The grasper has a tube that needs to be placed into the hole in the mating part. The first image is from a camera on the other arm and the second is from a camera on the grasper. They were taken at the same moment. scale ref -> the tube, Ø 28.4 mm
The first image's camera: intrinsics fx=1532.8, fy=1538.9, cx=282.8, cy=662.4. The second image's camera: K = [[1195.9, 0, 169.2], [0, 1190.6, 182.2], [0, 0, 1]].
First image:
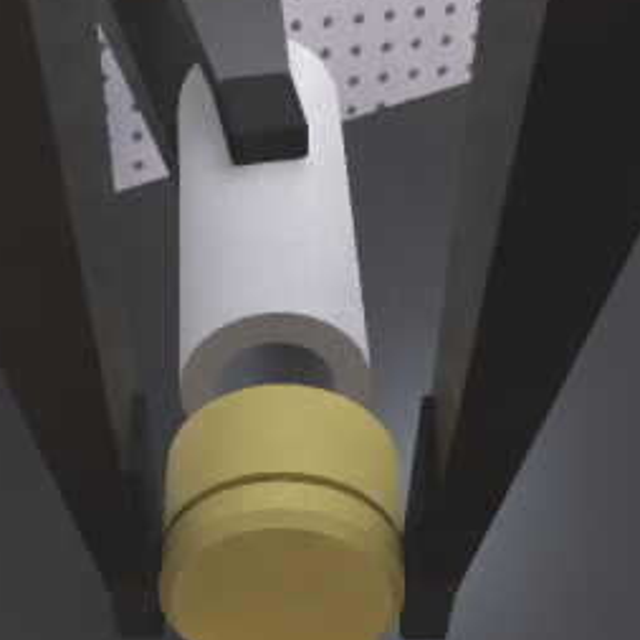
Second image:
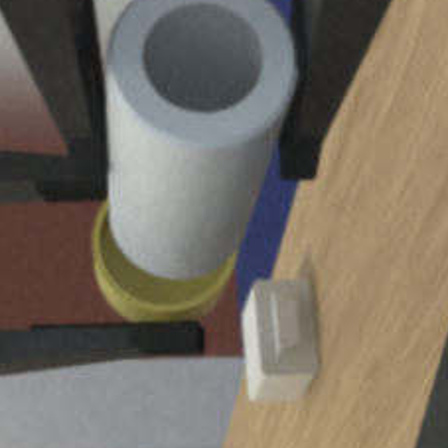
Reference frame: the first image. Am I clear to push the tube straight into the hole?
Not yet. Tilt the tube's rear end 3° to the right, pivoting on its leading end. Shift the tube 1 mm to the right and 2 mm toward the viewer. Then push it straight in.
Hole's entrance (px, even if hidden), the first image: (283, 472)
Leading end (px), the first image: (275, 389)
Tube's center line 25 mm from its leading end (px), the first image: (269, 283)
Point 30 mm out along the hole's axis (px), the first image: (284, 331)
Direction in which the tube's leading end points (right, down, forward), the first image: [0.04, 0.78, -0.62]
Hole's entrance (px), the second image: (165, 240)
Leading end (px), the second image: (178, 212)
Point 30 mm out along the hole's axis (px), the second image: (170, 204)
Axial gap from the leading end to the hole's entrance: 19 mm
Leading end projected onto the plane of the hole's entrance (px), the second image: (175, 234)
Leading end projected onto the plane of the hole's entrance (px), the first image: (274, 483)
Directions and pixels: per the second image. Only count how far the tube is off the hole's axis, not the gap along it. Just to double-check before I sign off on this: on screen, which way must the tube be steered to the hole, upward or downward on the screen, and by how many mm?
Downward, 1 mm
